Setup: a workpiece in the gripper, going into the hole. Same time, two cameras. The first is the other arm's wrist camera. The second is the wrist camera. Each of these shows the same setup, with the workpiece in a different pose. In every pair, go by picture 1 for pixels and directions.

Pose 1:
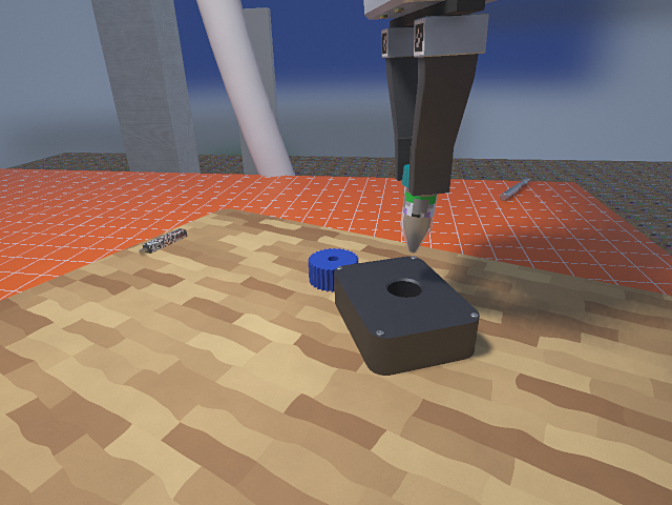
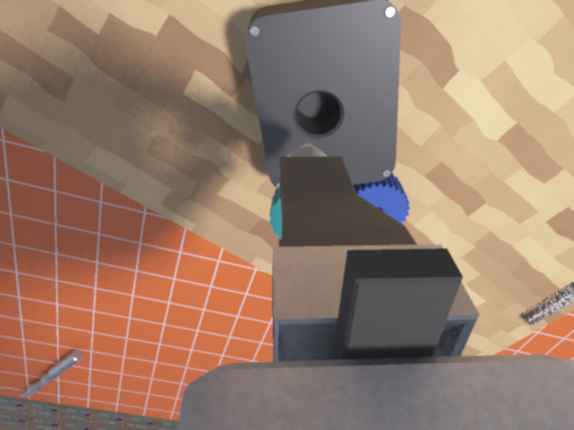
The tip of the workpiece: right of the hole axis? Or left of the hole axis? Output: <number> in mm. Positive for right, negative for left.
3.9
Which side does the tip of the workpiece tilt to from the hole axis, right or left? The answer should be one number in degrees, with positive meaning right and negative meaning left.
-4

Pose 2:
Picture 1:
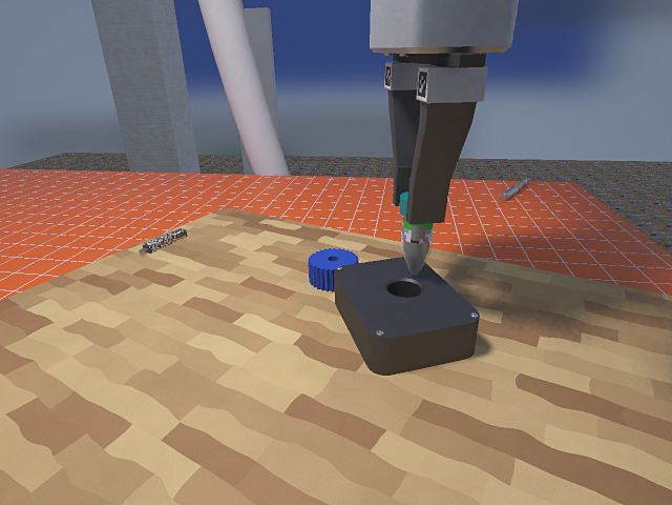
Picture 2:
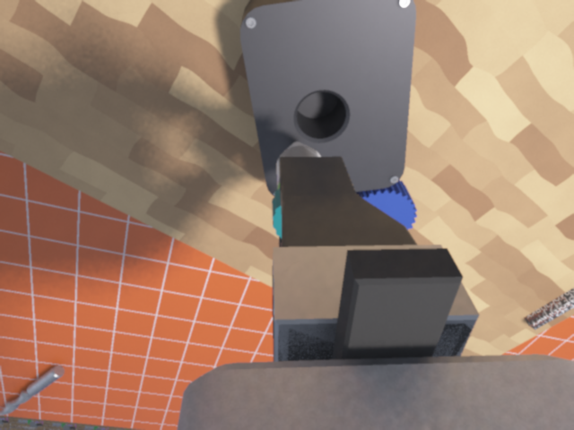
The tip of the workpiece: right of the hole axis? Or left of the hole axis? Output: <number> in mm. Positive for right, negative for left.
6.4
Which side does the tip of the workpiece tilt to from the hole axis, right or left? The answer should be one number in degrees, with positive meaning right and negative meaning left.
0

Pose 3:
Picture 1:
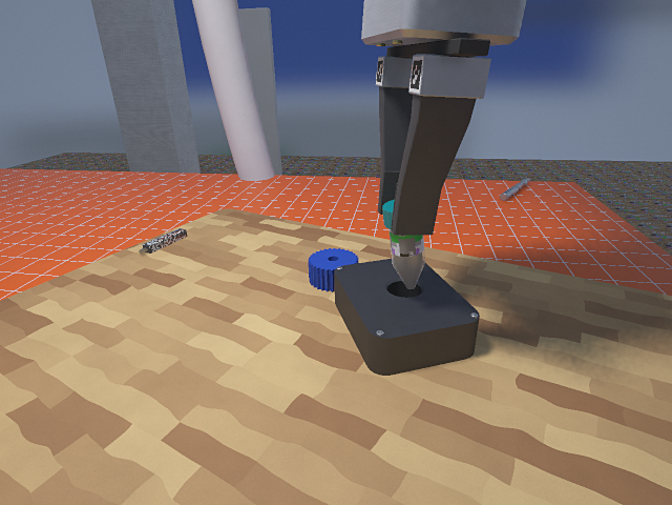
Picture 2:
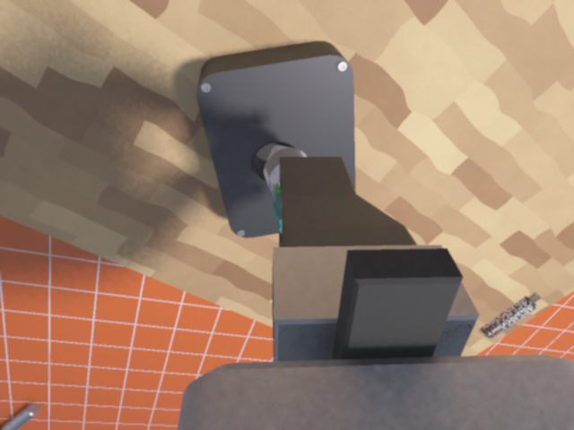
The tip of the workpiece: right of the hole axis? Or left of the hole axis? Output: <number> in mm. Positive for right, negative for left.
4.2
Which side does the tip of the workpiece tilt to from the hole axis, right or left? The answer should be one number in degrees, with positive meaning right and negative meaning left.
7
